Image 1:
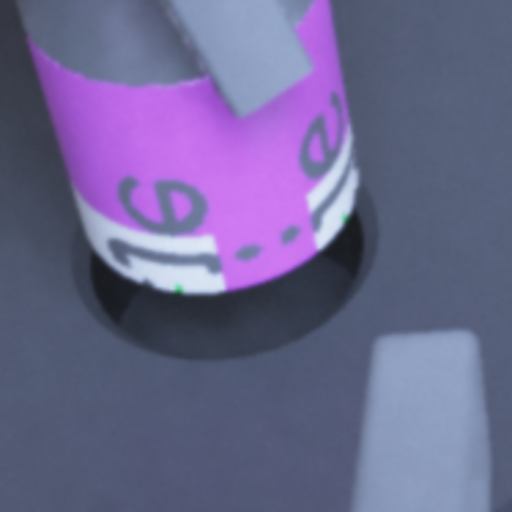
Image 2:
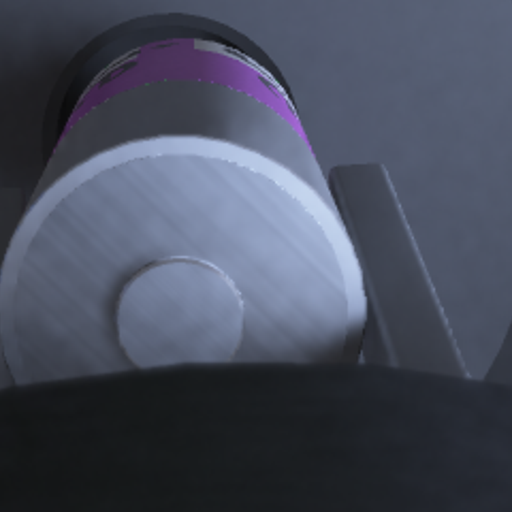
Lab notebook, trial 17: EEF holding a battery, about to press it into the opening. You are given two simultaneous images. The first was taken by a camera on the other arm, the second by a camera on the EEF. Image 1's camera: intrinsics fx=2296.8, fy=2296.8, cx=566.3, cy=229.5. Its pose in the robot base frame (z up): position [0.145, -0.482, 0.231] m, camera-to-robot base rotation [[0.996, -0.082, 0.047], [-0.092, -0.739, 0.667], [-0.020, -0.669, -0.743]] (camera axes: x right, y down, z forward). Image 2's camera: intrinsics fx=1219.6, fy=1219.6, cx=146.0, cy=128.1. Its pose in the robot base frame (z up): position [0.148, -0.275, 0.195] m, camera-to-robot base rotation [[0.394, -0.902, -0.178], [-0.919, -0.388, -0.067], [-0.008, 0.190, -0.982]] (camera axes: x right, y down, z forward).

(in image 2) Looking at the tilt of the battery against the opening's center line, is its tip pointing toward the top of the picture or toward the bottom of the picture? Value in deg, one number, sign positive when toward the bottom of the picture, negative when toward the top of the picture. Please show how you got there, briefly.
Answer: Tip at (184, 157)
50 mm back along its center line: (181, 276)
If it were straight, that would be at (195, 266)
The difference has a component of 10.0 px toward the bottom of the picture
At about 9.84 px/mm, that's 10.0 / 9.84 = 1.0 mm
Its tail end leans asin(1.0 / 50) = 1° that way, so its tip points toward the top of the picture
Final answer: -1

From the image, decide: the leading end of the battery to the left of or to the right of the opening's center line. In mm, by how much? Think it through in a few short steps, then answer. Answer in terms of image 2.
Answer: Tip at (184, 157), opening at (171, 142)
Gap along the axis ≈ 10.5 mm
Pushed straight in, it lands at (182, 141)
Its miss has a component of 11.4 px right
Scale that way ≈ 6.84 px/mm
Offset = 11.4 / 6.84 = 1.7 mm
Final answer: Right, 1.7 mm

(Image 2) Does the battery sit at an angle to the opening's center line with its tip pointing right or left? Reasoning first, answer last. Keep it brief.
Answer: Tip at (184, 157)
50 mm back along its center line: (181, 276)
If it were straight, that would be at (195, 266)
The difference has a component of 14.2 px left
At about 10.25 px/mm, that's 14.2 / 10.25 = 1.4 mm
Its tail end leans asin(1.4 / 50) = 2° that way, so its tip points right
Final answer: Right
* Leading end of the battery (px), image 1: (220, 190)
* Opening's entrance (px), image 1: (225, 240)
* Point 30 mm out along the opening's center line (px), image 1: (190, 64)
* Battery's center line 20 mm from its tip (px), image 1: (191, 67)
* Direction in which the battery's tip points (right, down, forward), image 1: [0.05, 0.68, 0.73]
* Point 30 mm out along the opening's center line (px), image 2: (173, 192)
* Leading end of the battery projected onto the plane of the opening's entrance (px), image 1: (231, 248)

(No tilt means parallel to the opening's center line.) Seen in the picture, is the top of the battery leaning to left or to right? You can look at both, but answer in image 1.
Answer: left

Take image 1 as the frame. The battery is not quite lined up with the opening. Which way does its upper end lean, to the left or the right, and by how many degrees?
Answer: To the left, 2°
